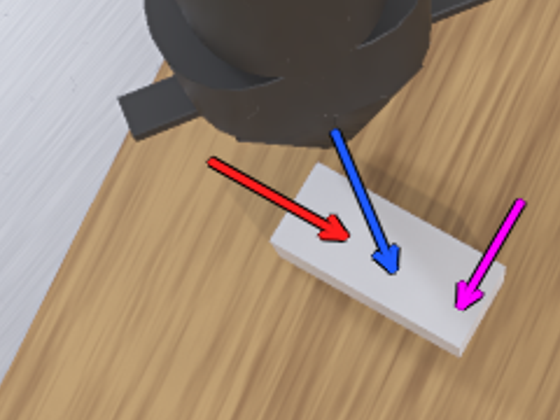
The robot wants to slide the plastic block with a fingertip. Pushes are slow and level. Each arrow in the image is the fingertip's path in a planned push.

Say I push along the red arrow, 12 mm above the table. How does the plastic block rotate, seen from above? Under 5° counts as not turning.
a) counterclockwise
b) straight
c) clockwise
b
